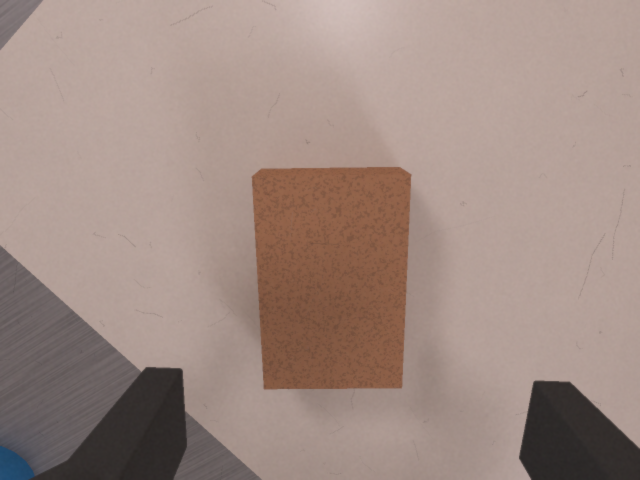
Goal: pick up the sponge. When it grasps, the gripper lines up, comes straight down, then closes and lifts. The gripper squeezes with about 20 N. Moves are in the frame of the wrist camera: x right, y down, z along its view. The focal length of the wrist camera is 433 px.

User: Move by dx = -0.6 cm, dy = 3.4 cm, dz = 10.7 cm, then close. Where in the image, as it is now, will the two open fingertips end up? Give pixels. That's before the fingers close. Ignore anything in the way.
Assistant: (241, 392) and (408, 398)

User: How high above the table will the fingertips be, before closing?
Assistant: 1.0 cm

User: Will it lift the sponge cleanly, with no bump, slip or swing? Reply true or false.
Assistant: false
